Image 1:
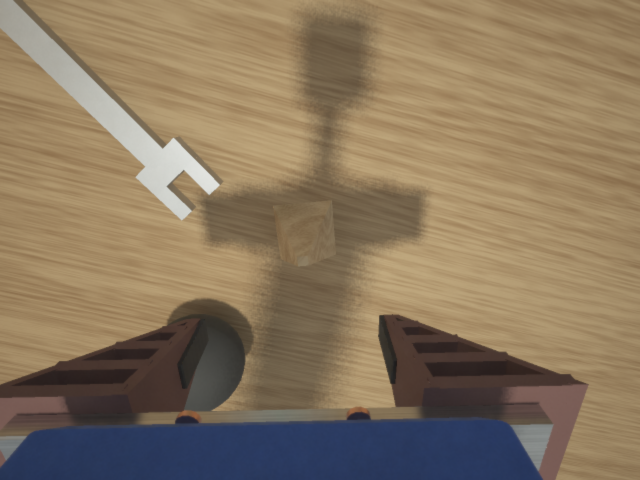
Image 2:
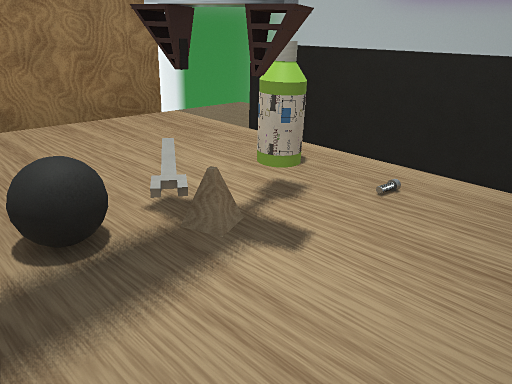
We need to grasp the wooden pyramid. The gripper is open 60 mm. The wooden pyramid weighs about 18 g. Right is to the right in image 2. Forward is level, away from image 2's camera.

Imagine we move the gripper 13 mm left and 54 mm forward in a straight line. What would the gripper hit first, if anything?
Nothing
